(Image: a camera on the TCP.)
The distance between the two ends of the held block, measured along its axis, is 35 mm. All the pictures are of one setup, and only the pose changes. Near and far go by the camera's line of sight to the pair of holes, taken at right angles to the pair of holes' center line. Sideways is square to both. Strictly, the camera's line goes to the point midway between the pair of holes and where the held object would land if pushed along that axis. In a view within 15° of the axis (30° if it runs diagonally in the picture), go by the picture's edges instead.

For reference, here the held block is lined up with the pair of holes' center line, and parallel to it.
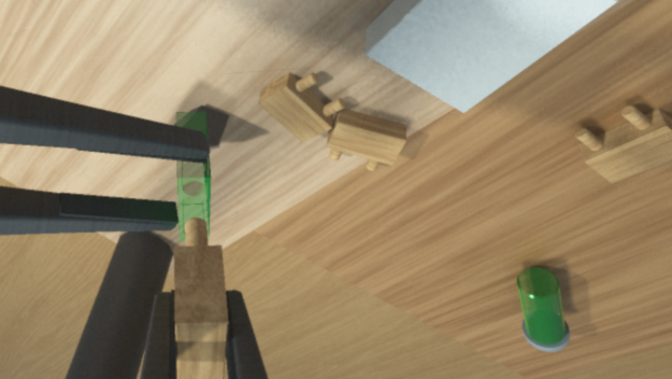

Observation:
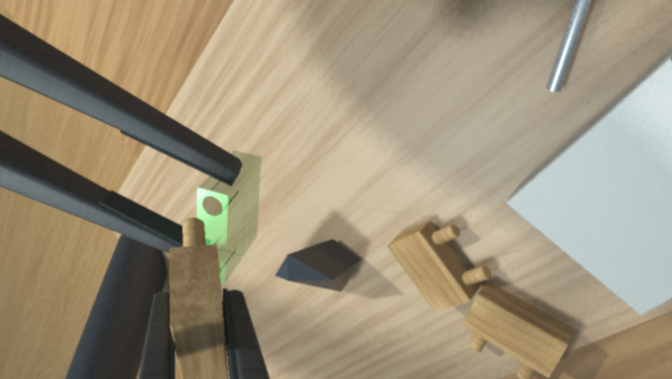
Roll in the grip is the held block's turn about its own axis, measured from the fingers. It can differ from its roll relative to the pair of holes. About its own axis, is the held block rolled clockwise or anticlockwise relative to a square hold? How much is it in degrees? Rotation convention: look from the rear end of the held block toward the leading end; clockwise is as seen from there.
anticlockwise, 4 degrees

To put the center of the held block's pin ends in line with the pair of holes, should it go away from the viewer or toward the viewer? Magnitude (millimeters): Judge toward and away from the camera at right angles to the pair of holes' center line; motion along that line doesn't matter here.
away, 1.4 mm
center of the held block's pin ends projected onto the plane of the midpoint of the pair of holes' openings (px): (208, 230)

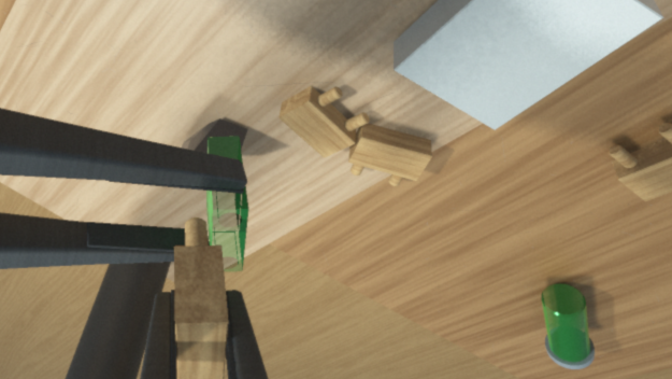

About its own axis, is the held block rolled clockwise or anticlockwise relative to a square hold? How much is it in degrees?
0 degrees
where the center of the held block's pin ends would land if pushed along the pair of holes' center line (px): (195, 243)

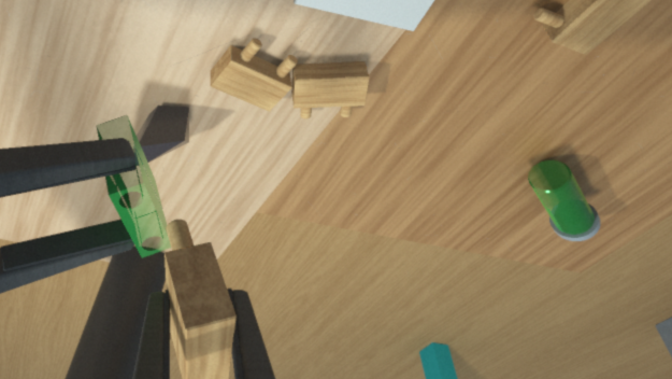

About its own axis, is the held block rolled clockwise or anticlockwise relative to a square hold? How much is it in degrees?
0 degrees

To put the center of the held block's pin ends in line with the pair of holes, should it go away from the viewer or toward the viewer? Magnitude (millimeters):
toward, 11.1 mm
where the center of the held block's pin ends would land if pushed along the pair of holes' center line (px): (174, 237)

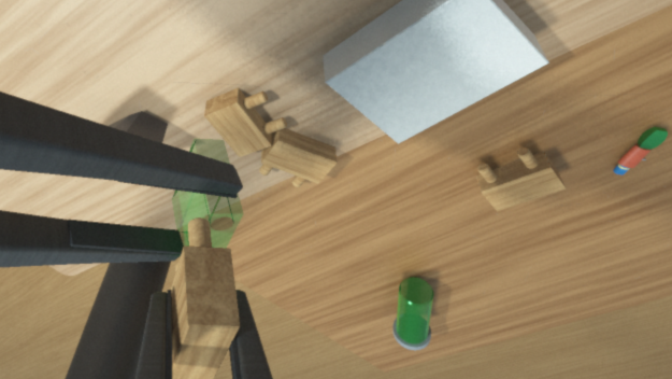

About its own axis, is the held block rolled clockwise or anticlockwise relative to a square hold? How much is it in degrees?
clockwise, 10 degrees

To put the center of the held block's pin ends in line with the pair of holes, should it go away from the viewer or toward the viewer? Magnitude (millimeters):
away, 3.6 mm
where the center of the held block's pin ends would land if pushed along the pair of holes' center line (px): (191, 242)
